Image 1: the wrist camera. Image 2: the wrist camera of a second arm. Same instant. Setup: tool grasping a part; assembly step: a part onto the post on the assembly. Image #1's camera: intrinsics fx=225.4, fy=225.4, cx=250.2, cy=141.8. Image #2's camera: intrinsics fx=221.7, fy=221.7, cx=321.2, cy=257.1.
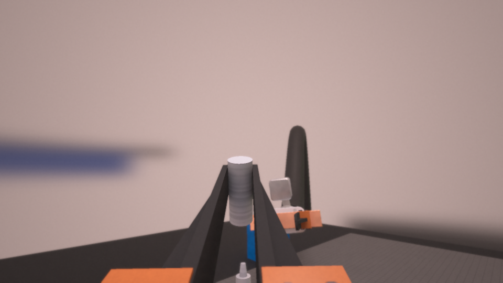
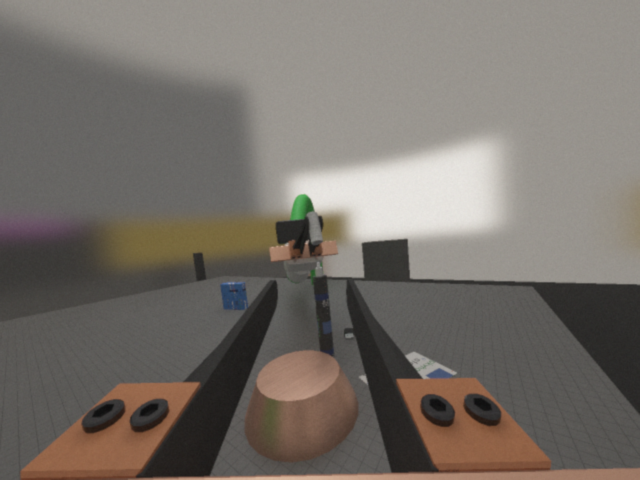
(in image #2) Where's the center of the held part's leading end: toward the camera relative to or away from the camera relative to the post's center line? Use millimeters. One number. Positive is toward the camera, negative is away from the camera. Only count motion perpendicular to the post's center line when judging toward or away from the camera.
1.0
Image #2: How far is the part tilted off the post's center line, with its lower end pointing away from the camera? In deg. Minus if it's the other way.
-21
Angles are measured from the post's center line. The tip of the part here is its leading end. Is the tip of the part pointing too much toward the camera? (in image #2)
Yes
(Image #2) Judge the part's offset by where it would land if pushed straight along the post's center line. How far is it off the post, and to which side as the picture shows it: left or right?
1.1 mm to the right
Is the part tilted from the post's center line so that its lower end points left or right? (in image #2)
right
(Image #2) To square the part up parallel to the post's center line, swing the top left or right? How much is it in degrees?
right, 5°
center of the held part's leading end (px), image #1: (241, 219)
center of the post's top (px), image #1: (243, 263)
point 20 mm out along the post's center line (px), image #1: (242, 225)
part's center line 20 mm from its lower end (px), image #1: (240, 187)
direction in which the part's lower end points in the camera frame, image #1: [0.01, 0.98, 0.22]
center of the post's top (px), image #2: (318, 262)
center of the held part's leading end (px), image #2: (317, 242)
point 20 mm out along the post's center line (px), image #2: (316, 245)
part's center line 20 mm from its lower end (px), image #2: (314, 226)
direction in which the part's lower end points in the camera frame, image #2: [0.18, 0.94, -0.28]
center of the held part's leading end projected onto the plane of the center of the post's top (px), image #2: (319, 262)
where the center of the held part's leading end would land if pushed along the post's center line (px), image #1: (241, 262)
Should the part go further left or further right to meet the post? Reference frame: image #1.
right
